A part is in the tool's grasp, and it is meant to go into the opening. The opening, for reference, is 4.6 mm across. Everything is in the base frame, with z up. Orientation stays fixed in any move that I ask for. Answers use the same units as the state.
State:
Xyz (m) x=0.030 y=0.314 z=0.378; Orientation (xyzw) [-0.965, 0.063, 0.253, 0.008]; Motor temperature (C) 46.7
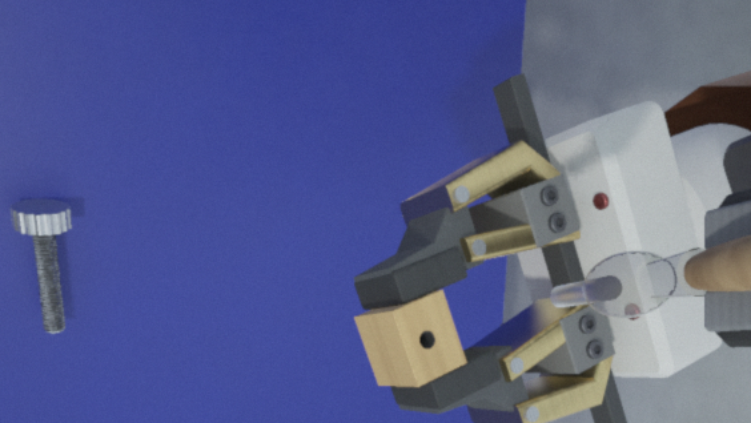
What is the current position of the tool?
x=0.030 y=0.314 z=0.378

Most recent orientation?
[-0.965, 0.063, 0.253, 0.008]

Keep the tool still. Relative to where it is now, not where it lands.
x=0.000 y=0.000 z=0.000
